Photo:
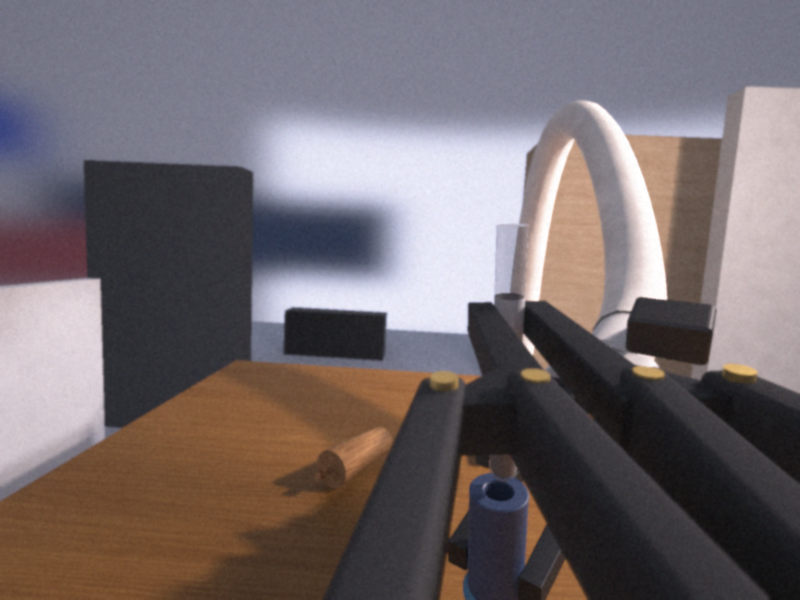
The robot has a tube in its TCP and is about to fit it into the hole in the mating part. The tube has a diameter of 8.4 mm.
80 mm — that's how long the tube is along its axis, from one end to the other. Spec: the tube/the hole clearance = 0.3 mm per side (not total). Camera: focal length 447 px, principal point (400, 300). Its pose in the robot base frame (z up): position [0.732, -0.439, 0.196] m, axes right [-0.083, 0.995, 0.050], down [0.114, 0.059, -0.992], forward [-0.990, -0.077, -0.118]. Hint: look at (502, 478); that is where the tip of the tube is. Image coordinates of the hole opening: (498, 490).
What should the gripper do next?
Move the tube 0.9 mm left and 2.4 mm toward the camera. Then slide it straight in.
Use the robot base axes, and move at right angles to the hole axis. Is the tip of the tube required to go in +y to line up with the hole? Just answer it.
No
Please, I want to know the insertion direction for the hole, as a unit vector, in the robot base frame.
[-0.15, 0.06, -0.99]
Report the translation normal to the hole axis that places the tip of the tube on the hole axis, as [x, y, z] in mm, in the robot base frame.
[2.2, -1.3, -0.4]
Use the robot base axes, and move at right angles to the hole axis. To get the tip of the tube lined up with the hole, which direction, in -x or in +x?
+x
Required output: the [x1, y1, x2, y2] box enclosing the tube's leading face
[495, 475, 508, 482]
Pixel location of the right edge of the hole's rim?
(513, 492)
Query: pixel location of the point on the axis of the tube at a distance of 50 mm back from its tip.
(508, 330)
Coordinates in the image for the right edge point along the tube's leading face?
(508, 479)
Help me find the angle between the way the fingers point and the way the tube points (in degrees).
90°
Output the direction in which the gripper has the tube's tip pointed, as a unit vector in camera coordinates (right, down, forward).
[0.02, 0.97, 0.26]
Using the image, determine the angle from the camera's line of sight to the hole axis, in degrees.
52°
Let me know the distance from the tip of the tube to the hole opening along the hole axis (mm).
2.6 mm
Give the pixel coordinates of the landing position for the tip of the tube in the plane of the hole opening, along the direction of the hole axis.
(501, 485)
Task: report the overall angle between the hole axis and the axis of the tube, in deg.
0°
